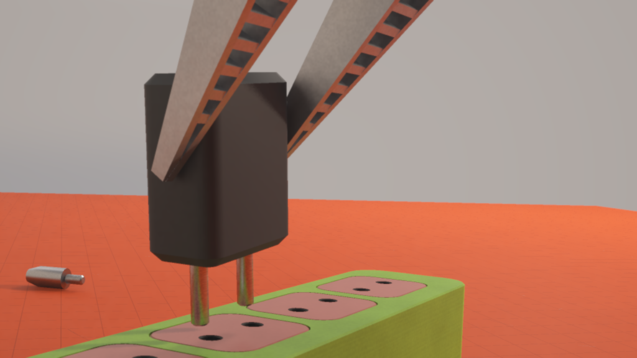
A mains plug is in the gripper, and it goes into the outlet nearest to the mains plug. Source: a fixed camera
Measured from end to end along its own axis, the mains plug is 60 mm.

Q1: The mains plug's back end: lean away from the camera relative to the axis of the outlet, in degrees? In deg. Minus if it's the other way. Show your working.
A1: If it were straight, the mains plug would be seen about 78° from end-on
It's seen about 73° from end-on
Its back end leans 78 - 73 = 5° towards the camera, so its lower end points away from the camera
Final answer: -5
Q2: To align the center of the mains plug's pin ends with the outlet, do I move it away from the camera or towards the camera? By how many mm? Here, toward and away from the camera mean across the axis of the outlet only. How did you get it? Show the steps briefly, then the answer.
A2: Lower end at (223, 313), outlet at (232, 330)
Gap along the axis ≈ 5.0 mm
Pushed straight in, it lands at (222, 333)
Its miss has a component of 2.9 px towards the camera
Scale that way ≈ 0.91 px/mm
Offset = 2.9 / 0.91 = 3.2 mm
Final answer: Away, 3.2 mm
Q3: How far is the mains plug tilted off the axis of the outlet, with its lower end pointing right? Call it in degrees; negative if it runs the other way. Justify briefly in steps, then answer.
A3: Lower end at (223, 313)
30 mm back along its center line: (221, 195)
If it were straight, that would be at (228, 194)
The difference has a component of 7.2 px left
At about 4.09 px/mm, that's 7.2 / 4.09 = 1.8 mm
Its back end leans asin(1.8 / 30) = 3° that way, so its lower end points right
Final answer: 3
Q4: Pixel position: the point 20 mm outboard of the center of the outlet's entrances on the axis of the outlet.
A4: (235, 252)
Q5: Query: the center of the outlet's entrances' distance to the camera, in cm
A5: 21.7 cm
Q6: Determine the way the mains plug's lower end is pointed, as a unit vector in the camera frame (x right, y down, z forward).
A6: [0.01, 0.99, 0.14]
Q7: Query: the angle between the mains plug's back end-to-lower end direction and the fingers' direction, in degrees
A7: 33°
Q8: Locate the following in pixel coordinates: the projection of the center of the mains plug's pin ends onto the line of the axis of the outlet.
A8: (233, 311)
